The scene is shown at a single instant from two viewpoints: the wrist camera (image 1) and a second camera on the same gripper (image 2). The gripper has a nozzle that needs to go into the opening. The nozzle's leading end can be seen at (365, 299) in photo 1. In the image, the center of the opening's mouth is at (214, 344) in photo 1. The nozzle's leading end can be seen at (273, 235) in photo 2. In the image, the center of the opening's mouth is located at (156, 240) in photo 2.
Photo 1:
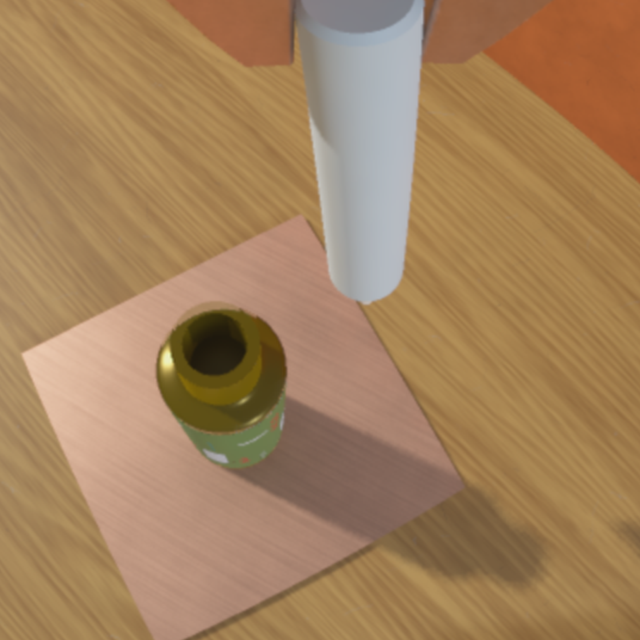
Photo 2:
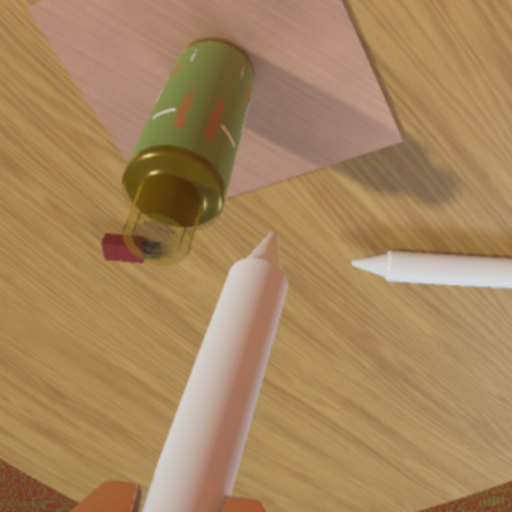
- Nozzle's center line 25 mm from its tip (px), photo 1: (365, 251)
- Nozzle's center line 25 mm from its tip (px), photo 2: (251, 300)
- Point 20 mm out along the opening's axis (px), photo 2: (139, 291)
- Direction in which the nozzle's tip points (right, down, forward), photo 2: [0.15, -0.52, 0.84]
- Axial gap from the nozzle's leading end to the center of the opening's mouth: 2.6 mm
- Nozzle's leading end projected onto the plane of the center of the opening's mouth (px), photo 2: (274, 228)
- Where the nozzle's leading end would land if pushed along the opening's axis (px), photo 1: (364, 303)
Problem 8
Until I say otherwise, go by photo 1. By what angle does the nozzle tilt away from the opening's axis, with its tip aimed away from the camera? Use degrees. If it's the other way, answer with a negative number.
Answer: -2
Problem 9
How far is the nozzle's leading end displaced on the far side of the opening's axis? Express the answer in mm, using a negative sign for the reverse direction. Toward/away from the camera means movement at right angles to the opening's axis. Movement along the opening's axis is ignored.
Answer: 11.8
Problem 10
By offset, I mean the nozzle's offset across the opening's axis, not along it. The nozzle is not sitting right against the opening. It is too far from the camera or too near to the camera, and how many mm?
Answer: Too far from the camera, by 11.8 mm.
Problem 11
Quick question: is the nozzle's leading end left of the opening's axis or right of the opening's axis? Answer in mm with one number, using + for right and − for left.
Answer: 32.5
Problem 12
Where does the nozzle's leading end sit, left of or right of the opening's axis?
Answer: Right
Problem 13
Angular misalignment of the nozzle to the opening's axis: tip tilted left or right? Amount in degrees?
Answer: 7° right
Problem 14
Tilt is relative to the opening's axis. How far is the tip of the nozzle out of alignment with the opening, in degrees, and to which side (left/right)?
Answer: 7 degrees, right
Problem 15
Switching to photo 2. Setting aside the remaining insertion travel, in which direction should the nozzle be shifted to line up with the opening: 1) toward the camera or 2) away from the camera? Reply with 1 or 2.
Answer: 2
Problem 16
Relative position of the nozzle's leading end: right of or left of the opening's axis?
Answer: Right
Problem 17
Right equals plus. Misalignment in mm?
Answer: 31.0 mm
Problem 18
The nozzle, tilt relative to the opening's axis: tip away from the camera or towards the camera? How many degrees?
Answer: 1° away
